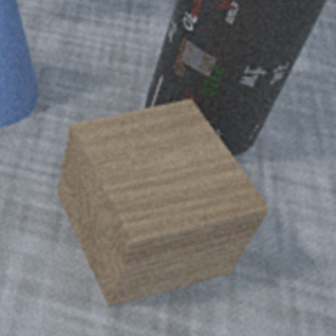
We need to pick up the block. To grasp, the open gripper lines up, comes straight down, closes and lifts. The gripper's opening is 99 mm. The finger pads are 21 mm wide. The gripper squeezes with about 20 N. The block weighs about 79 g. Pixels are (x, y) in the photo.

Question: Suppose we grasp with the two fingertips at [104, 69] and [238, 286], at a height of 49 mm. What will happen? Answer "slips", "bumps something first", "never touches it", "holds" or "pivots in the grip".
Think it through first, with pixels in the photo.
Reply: Way in: clear.
Between the pads: nothing. They close 2 mm short of it.
Answer: never touches it
